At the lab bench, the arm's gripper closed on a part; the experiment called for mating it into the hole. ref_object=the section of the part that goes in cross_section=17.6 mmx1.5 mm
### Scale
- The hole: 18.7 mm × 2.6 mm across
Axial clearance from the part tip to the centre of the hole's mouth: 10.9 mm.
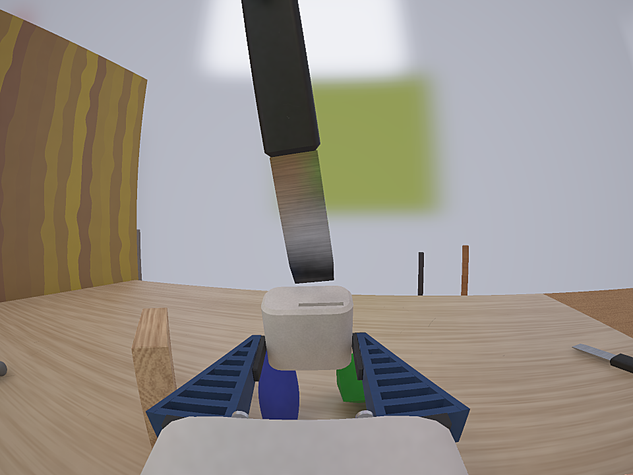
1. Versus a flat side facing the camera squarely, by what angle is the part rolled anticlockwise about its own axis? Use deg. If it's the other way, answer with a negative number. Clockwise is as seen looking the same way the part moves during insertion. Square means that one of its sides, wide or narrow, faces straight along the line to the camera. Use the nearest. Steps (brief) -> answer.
Across its tip, its midline runs from (295, 283) to (334, 279)
Square to the camera, that would run from (294, 285) to (333, 278)
So it's rolled about 10° clockwise
Final answer: -10

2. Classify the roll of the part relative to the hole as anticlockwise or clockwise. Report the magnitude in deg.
6 deg clockwise

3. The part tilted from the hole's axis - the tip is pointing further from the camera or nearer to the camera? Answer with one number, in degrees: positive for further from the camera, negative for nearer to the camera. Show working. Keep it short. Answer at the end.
If it were straight, the part would be seen about 62° from end-on
It's seen about 64° from end-on
Its tail end leans 64 - 62 = 2° further from the camera, so its tip points nearer to the camera
Final answer: -2

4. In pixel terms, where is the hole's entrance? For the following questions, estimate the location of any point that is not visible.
(320, 304)

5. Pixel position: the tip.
(314, 281)

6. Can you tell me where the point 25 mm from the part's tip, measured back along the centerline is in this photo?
(304, 222)

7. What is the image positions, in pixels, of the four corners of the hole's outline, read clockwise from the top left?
(298, 303), (343, 302), (343, 305), (298, 306)

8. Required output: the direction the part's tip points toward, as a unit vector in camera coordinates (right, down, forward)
[0.15, 0.94, 0.31]

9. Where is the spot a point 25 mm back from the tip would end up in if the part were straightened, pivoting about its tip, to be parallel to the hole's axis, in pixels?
(312, 222)

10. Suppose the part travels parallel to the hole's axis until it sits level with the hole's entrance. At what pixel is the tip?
(315, 304)
